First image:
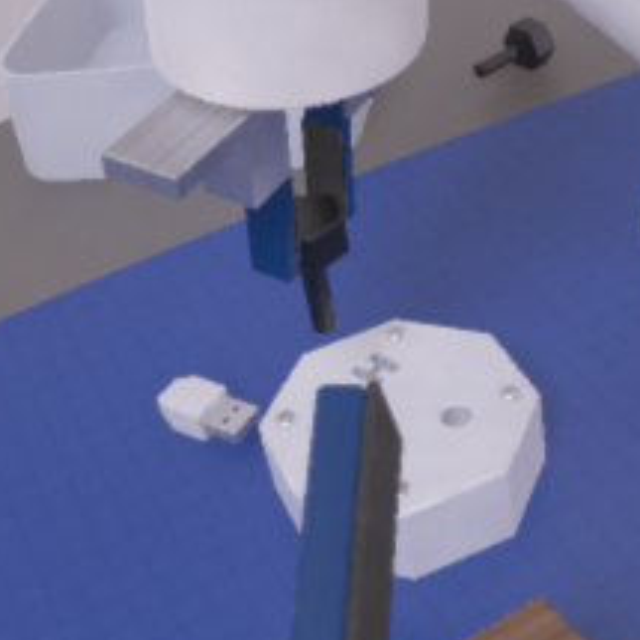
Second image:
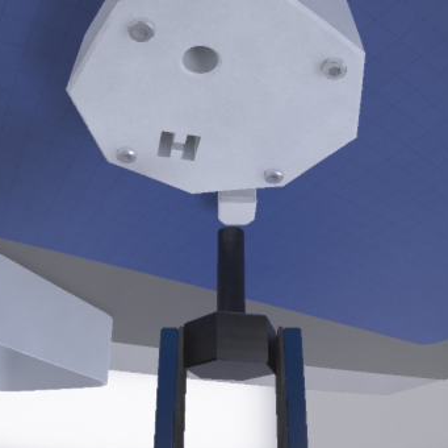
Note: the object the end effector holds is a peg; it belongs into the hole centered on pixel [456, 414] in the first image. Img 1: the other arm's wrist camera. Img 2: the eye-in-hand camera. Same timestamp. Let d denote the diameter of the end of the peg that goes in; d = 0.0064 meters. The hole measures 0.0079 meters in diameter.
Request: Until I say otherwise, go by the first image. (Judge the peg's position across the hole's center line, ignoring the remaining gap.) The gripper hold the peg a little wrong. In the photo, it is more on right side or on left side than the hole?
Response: Left side
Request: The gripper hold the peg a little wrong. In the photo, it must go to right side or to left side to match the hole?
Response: Right side
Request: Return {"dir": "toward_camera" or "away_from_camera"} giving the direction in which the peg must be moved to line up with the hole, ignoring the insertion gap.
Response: {"dir": "toward_camera"}
